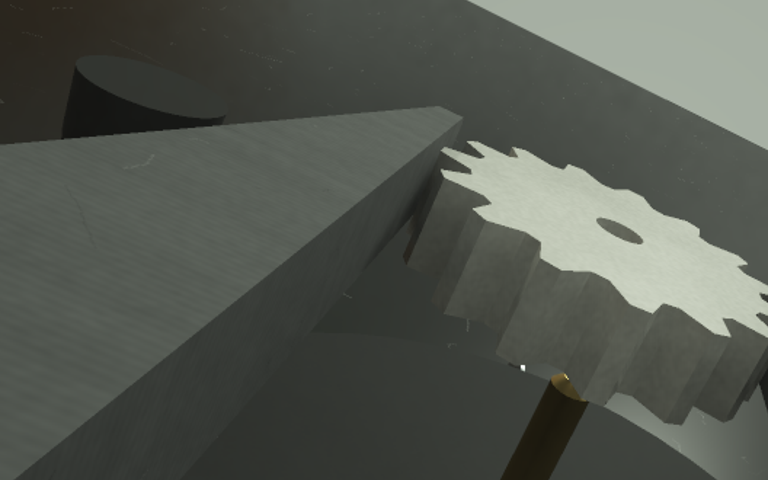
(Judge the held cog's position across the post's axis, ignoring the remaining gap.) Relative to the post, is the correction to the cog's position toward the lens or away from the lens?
Away from the lens
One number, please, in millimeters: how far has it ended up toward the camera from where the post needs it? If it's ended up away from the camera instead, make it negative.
+7.2 mm
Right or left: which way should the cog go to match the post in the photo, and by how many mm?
Right, 3.5 mm
